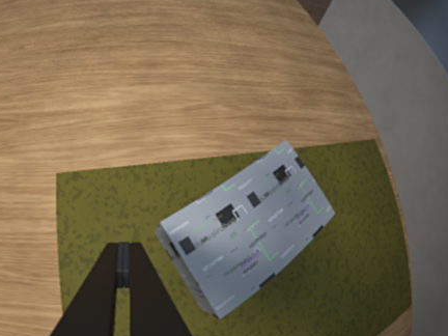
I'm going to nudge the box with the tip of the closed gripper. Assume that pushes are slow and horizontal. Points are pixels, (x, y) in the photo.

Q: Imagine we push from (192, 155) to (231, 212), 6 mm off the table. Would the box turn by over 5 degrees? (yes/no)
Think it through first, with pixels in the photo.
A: In the photo, it goes mostly down.
The center of mass is at (250, 225). Projected to the push's height, it's at (241, 228).
The push's line passes through the center of mass.
Pushing down, through the center of mass, slides it with almost no turn.
Answer: no
